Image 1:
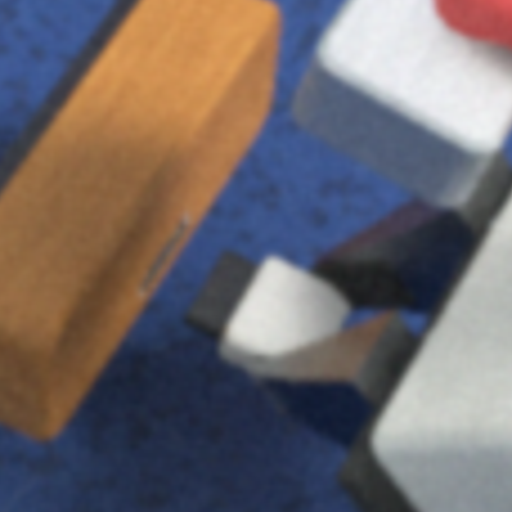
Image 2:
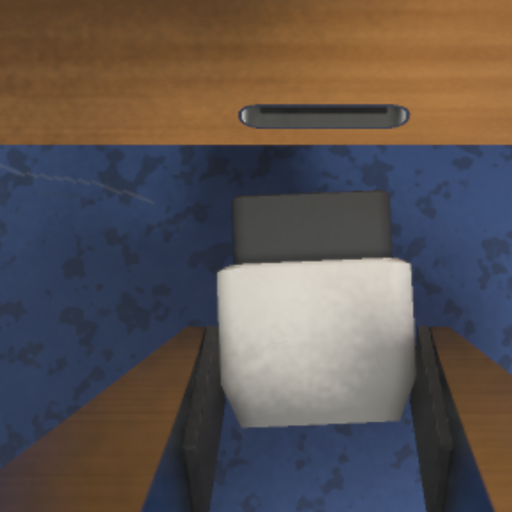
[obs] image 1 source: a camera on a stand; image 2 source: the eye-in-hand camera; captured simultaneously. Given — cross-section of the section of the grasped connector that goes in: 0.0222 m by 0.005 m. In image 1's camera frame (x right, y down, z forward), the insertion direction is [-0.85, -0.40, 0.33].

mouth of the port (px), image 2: (323,116)
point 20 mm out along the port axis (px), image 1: (243,290)
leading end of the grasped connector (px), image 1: (203,285)
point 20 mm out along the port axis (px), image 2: (324,253)
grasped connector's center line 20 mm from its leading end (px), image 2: (316,339)
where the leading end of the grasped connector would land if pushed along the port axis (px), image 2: (310,124)
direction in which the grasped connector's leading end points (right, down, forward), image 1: [-0.87, -0.43, 0.22]

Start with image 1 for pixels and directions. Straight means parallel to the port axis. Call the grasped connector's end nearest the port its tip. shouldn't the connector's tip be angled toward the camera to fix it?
no

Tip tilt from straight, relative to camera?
6.5° toward the camera.
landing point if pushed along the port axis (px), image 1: (160,265)

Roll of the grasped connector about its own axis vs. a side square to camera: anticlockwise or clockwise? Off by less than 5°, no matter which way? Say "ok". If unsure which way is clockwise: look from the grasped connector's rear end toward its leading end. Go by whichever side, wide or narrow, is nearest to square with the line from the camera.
clockwise

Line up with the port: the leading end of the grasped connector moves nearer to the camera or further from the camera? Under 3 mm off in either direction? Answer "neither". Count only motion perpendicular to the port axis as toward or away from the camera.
neither

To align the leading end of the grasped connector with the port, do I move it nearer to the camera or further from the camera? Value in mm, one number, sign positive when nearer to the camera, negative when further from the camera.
+0.8
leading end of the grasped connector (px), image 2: (310,197)
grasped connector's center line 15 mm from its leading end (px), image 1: (263,314)

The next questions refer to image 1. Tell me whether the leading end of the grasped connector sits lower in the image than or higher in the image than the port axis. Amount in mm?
lower, 2.8 mm

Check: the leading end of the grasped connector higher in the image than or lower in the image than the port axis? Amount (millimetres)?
lower, 2.8 mm
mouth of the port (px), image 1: (165,254)
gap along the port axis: 11.1 mm

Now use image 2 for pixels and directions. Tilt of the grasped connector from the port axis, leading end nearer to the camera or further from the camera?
nearer

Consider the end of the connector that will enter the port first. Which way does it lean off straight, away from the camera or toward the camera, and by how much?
Toward the camera, 6.1°
